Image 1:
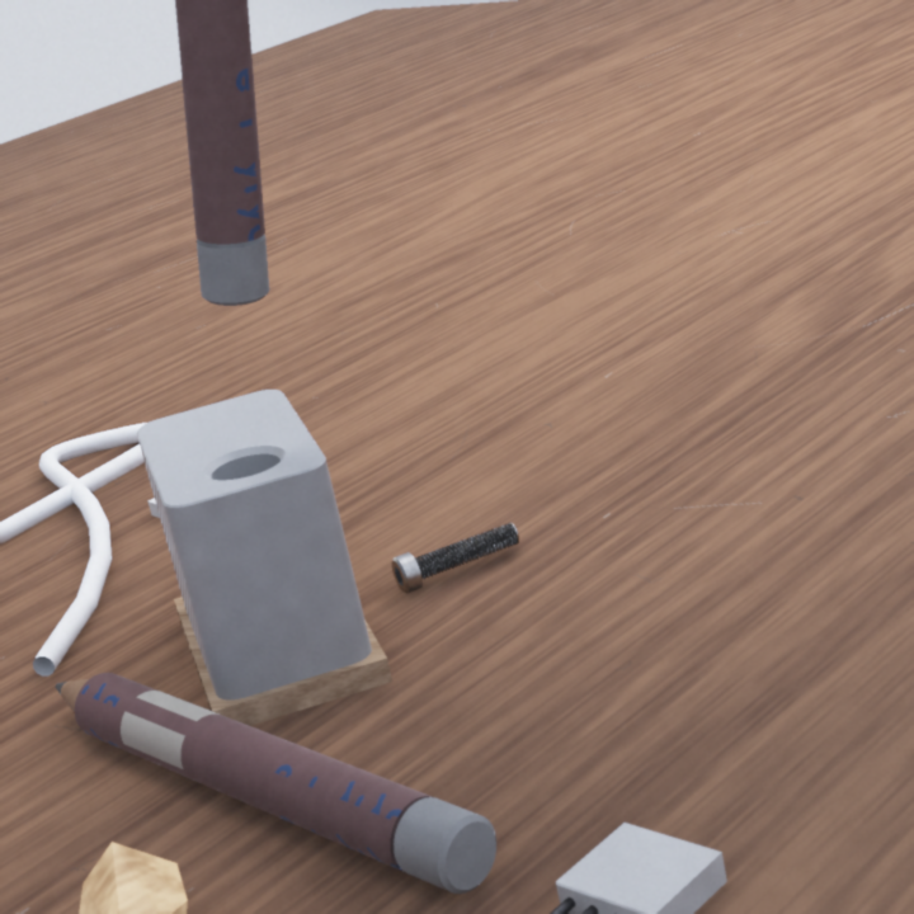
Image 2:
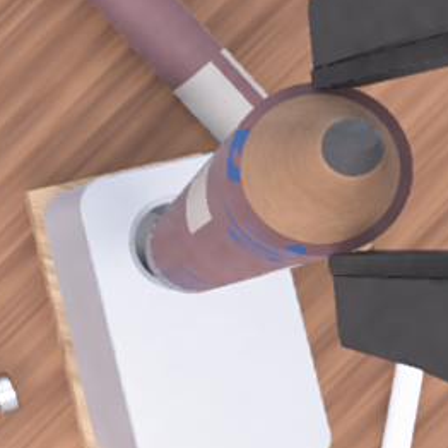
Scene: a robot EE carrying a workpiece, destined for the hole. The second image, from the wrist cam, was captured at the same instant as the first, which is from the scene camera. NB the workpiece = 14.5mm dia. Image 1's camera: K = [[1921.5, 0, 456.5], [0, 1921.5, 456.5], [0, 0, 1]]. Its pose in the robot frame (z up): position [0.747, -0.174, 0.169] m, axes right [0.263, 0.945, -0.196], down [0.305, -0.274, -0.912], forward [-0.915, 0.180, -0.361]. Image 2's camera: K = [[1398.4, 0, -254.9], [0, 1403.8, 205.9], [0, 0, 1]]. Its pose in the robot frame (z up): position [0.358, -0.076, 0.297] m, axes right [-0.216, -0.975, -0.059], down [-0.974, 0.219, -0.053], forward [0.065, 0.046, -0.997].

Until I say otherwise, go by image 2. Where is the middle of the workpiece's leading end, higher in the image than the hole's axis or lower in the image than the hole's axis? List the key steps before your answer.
Leading end at x=190, y=249, hole at x=177, y=242
Gap along the axis ≈ 36.4 mm
Pushed straight in, it lands at x=141, y=254
Its miss has a component of 11.9 px toward the bottom of the picture
Scale that way ≈ 5.24 px/mm
Offset = 11.9 / 5.24 = 2.3 mm
Answer: Lower
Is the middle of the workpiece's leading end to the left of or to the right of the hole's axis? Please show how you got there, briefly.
Leading end at x=190, y=249, hole at x=177, y=242
Gap along the axis ≈ 36.4 mm
Pushed straight in, it lands at x=141, y=254
Its miss has a component of 36.0 px left
Scale that way ≈ 5.3 px/mm
Offset = 36.0 / 5.3 = 6.8 mm
Answer: Left
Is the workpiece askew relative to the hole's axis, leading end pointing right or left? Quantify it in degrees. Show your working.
Leading end at x=190, y=249
50 mm back along its center line: x=224, y=228
If it were straight, that would be at x=289, y=241
The difference has a component of 63.1 px left
At about 7.81 px/mm, that's 63.1 / 7.81 = 8.1 mm
Its back end leans asin(8.1 / 50) = 9° that way, so its leading end points right
Answer: Right, 9 deg
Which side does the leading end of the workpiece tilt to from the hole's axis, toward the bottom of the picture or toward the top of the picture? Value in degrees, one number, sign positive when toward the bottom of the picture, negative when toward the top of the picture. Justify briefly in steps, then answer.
Leading end at x=190, y=249
50 mm back along its center line: x=224, y=228
If it were straight, that would be at x=289, y=241
The difference has a component of 13.4 px toward the top of the picture
At about 7.69 px/mm, that's 13.4 / 7.69 = 1.7 mm
Its back end leans asin(1.7 / 50) = 2° that way, so its leading end points toward the bottom of the picture
Answer: 2
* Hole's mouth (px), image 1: x=244, y=462
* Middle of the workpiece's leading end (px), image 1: x=235, y=296
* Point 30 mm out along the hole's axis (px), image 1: x=211, y=334
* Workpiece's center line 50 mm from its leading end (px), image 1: x=216, y=61
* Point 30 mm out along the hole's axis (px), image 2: x=221, y=237
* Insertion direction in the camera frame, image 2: [0.06, 0.05, 1.00]
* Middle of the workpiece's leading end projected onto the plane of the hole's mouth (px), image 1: x=275, y=452
